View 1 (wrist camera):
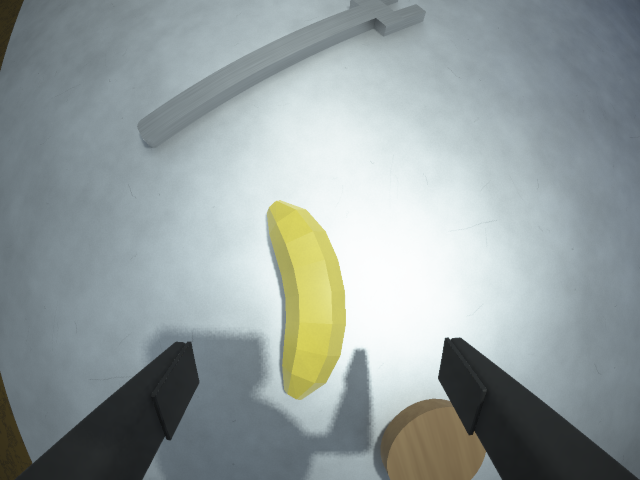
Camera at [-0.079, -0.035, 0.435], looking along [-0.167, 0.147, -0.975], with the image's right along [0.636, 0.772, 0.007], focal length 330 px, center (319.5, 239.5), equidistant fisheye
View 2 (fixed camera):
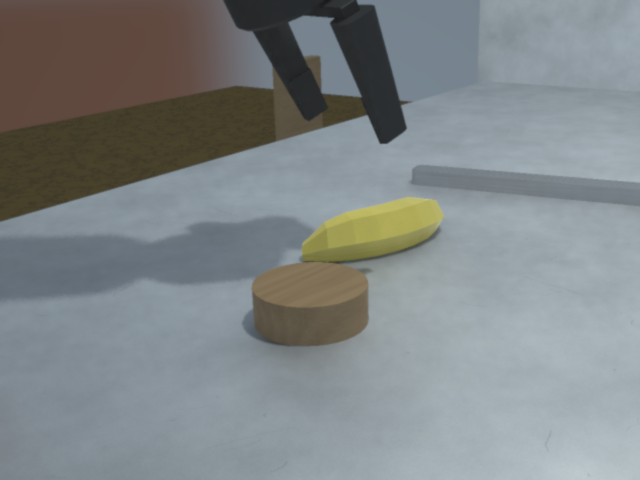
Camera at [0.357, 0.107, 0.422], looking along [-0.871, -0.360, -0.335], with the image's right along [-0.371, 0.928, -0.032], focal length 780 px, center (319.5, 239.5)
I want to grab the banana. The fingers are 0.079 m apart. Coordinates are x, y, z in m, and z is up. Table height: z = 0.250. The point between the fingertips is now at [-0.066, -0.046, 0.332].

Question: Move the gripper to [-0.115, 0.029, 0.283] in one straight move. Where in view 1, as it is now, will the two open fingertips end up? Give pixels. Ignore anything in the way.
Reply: [292, 175] and [443, 176]

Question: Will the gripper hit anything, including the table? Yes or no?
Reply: No
